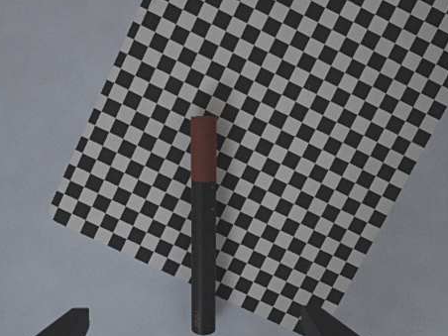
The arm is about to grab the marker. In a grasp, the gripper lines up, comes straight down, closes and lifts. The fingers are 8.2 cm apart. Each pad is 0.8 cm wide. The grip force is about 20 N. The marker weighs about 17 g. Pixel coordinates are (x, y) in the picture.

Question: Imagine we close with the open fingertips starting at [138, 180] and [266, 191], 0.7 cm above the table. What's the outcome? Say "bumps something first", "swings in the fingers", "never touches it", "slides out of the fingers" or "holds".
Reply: holds
